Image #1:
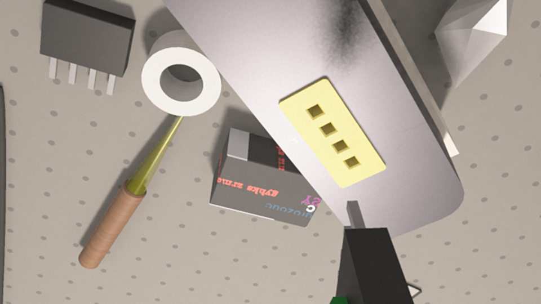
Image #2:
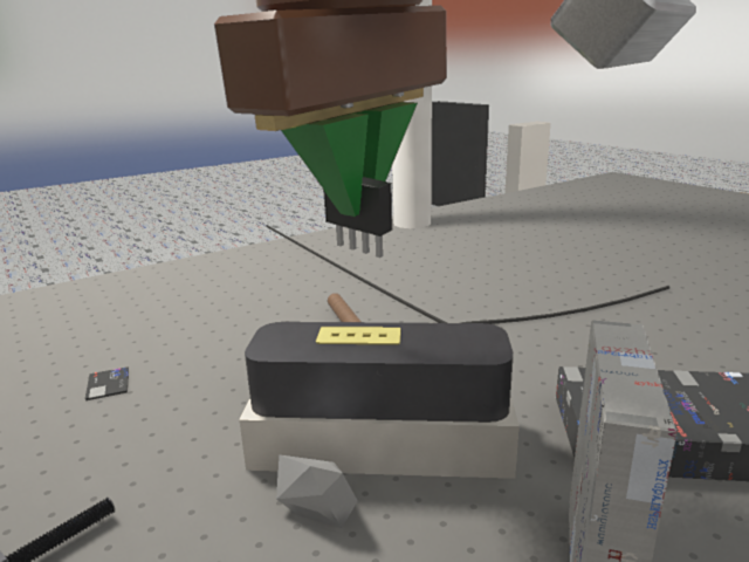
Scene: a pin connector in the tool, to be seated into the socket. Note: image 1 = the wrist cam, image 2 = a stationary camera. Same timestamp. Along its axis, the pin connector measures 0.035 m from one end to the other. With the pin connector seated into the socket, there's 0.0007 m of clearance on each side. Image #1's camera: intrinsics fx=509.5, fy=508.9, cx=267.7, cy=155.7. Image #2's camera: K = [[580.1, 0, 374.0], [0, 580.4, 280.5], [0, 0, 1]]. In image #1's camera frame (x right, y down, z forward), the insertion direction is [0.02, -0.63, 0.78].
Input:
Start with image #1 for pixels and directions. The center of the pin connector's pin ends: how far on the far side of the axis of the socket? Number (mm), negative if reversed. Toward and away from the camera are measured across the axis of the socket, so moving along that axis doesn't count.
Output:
-1.8

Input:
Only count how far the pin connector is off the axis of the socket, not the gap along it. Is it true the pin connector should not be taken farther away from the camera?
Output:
No

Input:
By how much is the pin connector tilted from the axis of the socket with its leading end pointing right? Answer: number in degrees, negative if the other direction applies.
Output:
-5

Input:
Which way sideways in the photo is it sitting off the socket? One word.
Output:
left

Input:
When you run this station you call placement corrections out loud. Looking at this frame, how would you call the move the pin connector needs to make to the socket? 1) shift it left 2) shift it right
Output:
2

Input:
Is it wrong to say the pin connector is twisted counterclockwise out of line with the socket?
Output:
Yes

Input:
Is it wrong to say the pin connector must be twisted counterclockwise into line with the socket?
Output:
No

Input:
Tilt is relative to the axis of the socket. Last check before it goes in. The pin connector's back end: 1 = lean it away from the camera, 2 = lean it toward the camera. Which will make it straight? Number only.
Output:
1

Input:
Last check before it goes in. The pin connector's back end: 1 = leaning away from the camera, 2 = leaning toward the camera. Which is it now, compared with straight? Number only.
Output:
2
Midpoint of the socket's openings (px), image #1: [334, 138]
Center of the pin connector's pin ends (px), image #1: [346, 240]
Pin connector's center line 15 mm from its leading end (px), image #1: [359, 289]
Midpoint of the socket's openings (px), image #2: [359, 334]
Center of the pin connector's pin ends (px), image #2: [359, 250]
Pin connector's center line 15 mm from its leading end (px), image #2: [358, 221]
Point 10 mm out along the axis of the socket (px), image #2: [358, 316]
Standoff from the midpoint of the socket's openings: 44.4 mm
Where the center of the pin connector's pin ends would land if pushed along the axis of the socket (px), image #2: [362, 334]
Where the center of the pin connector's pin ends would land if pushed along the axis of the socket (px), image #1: [331, 133]
